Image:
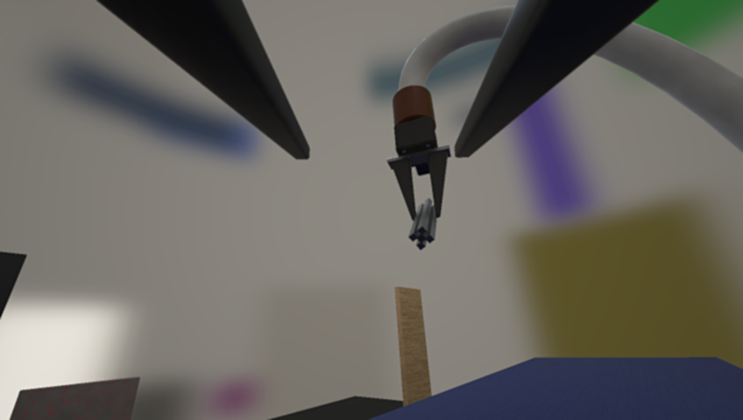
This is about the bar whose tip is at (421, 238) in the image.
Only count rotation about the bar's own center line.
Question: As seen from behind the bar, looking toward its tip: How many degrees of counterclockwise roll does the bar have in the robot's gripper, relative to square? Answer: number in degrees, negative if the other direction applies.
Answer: -30
